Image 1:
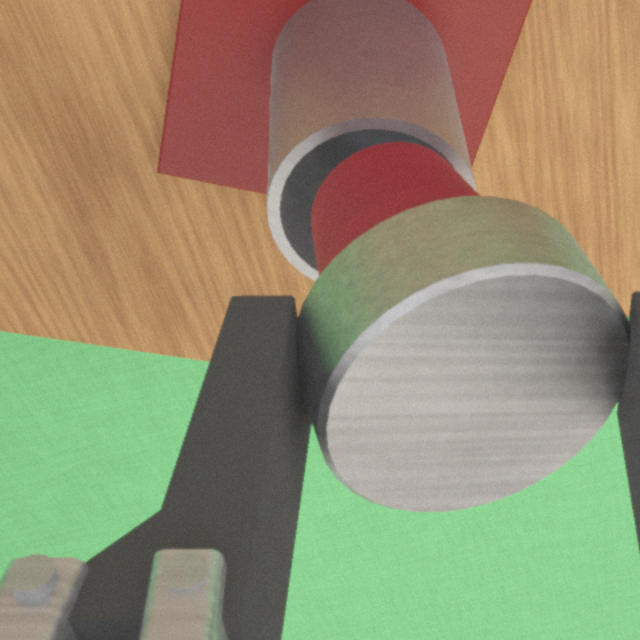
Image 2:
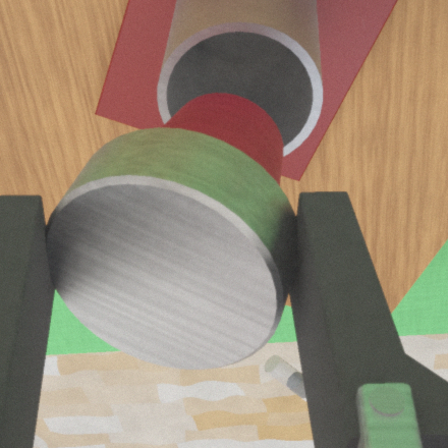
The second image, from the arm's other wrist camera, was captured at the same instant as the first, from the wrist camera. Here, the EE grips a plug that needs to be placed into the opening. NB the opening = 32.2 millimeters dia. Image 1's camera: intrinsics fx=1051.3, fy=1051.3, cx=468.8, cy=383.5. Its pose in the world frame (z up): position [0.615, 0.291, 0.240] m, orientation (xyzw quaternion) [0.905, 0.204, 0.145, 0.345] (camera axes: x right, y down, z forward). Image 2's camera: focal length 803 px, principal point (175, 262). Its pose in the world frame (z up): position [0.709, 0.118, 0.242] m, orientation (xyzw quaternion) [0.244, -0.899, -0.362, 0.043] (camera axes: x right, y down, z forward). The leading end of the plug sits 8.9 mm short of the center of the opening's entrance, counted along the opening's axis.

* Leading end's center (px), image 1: (387, 211)
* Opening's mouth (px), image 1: (373, 212)
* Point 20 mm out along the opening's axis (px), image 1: (381, 283)
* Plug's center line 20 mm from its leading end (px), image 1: (423, 284)
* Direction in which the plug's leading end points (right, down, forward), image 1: [-0.33, -0.66, 0.67]
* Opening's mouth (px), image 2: (239, 99)
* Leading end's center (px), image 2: (226, 145)
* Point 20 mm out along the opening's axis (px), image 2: (235, 151)
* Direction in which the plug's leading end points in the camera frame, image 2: [0.31, -0.63, 0.71]
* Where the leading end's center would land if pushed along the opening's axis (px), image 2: (228, 122)
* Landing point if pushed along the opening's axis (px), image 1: (383, 181)

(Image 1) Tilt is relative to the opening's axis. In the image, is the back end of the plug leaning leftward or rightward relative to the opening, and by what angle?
Rightward, 12°

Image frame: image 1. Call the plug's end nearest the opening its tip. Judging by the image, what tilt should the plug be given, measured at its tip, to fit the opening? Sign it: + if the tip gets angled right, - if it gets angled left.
12°

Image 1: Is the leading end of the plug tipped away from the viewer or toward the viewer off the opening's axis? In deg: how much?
1° toward

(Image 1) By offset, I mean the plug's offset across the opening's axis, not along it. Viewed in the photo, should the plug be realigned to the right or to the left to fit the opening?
Left

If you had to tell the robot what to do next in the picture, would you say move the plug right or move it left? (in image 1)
I'd say move it left.

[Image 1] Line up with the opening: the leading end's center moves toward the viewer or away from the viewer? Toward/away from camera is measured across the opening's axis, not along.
Away
